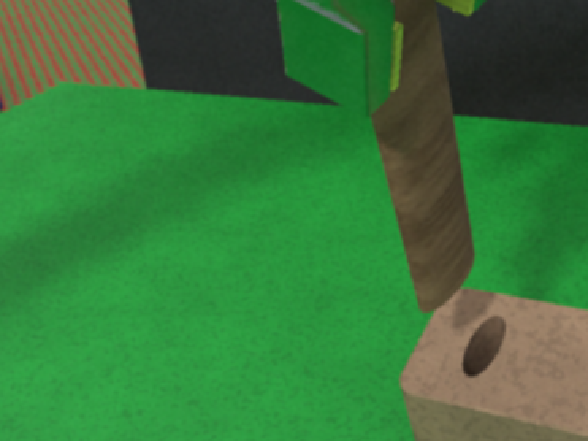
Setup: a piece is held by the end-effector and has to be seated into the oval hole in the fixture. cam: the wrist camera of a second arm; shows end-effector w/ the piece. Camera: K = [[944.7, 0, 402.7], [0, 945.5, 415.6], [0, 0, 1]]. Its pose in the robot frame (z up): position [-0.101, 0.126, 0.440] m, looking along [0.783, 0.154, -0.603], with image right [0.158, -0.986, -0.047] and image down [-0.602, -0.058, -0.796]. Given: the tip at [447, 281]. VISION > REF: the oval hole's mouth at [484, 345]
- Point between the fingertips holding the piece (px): [393, 30]
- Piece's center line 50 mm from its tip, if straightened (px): [423, 150]
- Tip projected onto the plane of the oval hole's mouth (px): [462, 363]
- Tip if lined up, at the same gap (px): [471, 262]
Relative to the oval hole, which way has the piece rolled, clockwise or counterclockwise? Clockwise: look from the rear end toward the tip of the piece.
Clockwise
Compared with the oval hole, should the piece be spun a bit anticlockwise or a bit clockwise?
anticlockwise
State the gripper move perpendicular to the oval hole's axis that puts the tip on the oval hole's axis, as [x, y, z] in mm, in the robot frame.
[7.9, -6.8, 2.8]
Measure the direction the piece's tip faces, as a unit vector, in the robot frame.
[0.38, -0.07, -0.92]
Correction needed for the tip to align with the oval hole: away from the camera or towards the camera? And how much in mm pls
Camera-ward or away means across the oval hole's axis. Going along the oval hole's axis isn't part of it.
Away, 7 mm
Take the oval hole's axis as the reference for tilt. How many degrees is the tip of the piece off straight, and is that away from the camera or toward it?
6°, away from the camera
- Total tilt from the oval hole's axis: 6°
